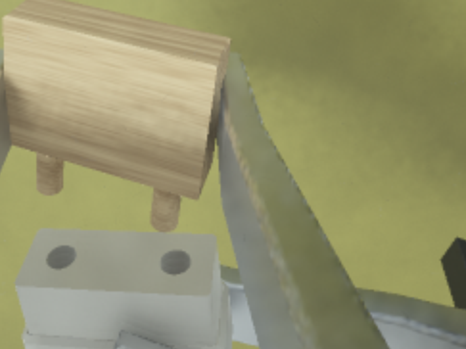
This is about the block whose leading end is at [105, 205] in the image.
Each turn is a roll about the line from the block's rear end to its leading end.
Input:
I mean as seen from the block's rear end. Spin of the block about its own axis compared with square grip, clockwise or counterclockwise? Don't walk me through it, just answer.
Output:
clockwise
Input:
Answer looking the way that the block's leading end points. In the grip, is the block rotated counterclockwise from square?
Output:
no
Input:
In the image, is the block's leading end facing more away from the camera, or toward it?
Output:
away
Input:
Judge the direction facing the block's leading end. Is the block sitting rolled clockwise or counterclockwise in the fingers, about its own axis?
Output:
counterclockwise
